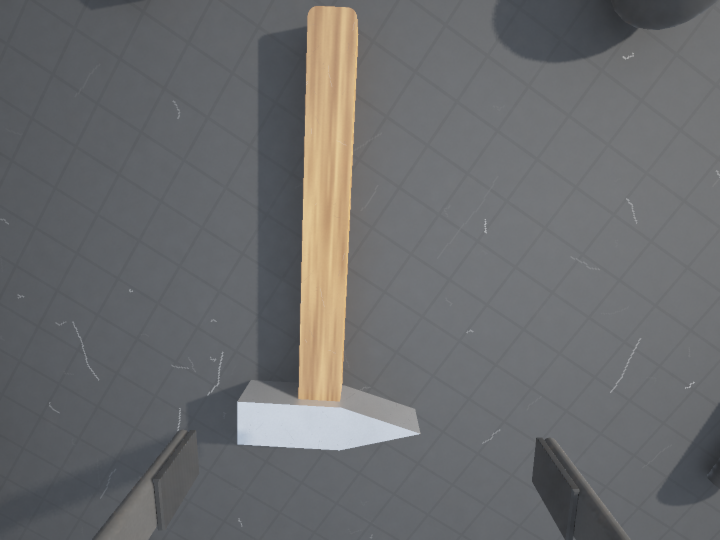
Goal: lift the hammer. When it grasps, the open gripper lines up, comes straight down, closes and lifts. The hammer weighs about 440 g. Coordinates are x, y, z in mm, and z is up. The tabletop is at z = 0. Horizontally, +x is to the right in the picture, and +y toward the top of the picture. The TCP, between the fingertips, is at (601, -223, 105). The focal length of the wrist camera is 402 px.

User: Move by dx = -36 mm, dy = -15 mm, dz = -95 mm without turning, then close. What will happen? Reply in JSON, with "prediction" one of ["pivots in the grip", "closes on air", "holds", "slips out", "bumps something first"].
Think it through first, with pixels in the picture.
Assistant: Open fingertips: (206, 368) and (398, 372)
Their height above the table: 10 mm
Way in: clear.
The fingers overlap it by 9 mm from their tips.
Width at the pads: 23 mm
Once gripped, the pads press on it head-on.
Weight: about 440 g
Center of mass: (315, 393), 13 mm horizontally from the middle of where it's gripped
The pads can hold that.
Answer: {"prediction": "holds"}

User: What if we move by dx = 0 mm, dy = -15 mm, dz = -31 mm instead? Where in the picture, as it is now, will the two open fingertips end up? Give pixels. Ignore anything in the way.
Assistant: (232, 436) and (499, 441)

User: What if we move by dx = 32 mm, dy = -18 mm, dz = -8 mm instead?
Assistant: (300, 484) and (611, 491)

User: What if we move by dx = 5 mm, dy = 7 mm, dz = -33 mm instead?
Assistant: (242, 385) and (514, 391)

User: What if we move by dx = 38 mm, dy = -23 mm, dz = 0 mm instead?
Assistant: (316, 513) and (644, 521)

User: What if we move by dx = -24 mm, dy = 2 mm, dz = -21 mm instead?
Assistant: (158, 410) and (447, 416)

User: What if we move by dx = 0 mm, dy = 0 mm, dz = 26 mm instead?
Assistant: (157, 513) and (573, 524)
